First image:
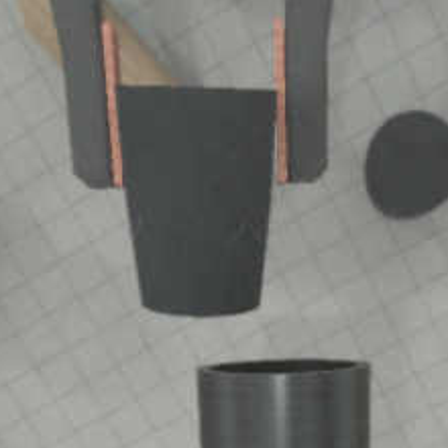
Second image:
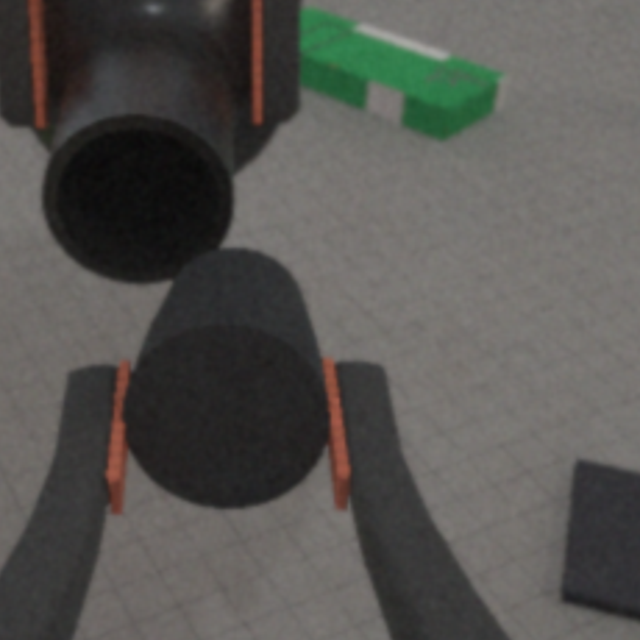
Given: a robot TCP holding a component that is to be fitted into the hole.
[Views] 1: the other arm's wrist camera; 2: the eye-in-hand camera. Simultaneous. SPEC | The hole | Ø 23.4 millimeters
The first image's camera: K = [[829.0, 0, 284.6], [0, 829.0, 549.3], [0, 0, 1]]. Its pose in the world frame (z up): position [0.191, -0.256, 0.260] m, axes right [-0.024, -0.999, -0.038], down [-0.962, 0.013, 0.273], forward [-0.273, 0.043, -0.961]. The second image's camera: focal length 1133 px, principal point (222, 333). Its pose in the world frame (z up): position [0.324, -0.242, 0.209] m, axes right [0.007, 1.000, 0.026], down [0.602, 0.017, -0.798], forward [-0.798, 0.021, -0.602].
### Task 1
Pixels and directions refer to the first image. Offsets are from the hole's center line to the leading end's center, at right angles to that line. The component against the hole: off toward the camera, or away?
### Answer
away
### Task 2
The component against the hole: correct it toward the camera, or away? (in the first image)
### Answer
toward the camera
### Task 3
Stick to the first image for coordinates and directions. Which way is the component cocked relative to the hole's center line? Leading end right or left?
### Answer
Left
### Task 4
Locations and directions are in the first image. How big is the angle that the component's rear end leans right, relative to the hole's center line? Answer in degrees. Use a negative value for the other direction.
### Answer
2
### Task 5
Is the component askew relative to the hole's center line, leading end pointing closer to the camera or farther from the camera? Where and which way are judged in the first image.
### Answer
Farther
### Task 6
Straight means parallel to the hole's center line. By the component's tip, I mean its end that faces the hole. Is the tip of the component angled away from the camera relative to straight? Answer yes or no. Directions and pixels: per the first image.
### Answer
yes
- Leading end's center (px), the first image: (201, 303)
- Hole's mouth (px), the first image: (283, 366)
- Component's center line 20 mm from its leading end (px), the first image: (198, 174)
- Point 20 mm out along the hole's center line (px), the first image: (280, 230)
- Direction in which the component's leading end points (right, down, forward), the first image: [-0.03, 0.88, 0.48]
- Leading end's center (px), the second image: (235, 313)
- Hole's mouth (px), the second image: (138, 203)
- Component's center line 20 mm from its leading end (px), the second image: (229, 375)
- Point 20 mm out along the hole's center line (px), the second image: (129, 279)
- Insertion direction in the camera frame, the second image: [-0.01, -0.58, 0.81]
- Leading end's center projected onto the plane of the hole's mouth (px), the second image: (234, 276)
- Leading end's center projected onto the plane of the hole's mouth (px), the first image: (204, 361)
